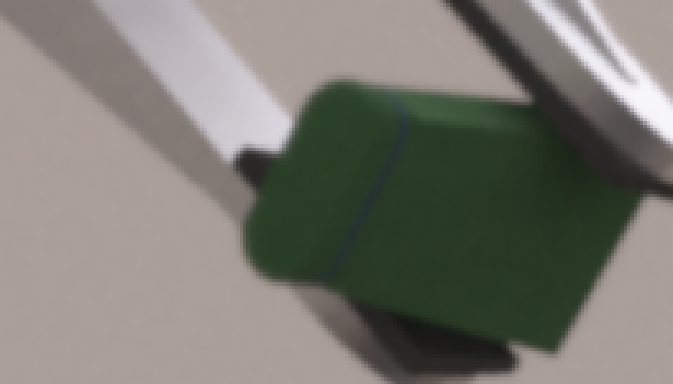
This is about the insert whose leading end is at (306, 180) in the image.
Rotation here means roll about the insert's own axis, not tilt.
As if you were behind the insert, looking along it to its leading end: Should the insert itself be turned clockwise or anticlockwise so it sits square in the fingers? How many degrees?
18° anticlockwise

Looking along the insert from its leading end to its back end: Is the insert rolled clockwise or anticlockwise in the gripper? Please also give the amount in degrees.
18° anticlockwise

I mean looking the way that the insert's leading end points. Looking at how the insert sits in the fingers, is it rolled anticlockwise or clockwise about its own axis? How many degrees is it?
18° clockwise

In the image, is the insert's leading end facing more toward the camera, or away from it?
Toward

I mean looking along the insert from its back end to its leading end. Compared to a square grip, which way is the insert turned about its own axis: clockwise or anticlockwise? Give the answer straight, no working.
Clockwise
